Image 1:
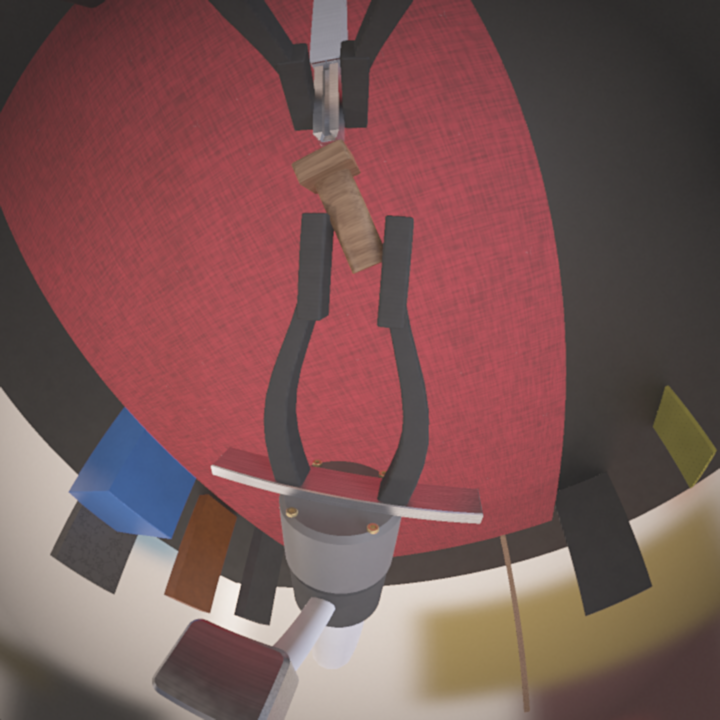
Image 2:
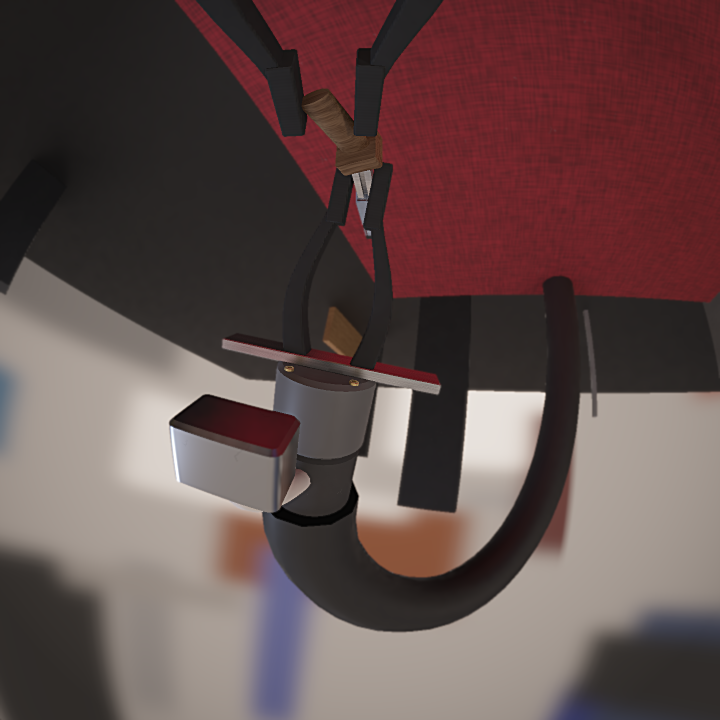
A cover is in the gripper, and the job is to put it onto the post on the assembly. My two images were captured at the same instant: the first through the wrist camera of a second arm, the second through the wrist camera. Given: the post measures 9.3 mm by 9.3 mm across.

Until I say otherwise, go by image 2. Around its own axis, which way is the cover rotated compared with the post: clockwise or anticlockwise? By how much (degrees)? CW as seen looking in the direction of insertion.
1° anticlockwise
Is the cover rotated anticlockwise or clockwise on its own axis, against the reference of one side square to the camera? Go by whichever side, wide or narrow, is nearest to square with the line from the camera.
clockwise
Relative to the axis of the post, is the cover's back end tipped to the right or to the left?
left
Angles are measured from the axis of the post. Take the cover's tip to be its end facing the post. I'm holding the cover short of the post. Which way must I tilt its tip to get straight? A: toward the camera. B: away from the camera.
B
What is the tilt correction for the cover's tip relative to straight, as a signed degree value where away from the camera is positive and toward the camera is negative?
+11°
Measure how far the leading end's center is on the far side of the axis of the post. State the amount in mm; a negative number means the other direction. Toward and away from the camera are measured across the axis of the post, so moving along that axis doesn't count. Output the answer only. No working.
-1.4
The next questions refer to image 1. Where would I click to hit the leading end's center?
(323,158)
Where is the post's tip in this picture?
(329,141)
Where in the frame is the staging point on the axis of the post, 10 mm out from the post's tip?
(329,165)
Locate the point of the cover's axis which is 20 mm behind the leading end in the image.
(344,206)
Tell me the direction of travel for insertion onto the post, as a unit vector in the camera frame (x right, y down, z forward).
[-0.03, -0.99, -0.16]
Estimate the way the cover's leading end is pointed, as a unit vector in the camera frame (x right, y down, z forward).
[-0.38, -0.90, -0.20]
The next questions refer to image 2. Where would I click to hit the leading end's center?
(363,156)
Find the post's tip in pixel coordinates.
(360,161)
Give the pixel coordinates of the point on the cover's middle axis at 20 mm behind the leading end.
(342,130)
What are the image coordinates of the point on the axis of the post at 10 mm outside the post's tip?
(358,151)
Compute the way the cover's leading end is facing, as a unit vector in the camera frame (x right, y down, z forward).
[0.42, 0.02, 0.91]
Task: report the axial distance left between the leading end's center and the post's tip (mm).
7.6
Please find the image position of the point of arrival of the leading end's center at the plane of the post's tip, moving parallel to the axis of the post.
(364,163)
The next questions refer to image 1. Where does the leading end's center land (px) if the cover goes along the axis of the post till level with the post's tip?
(323,141)
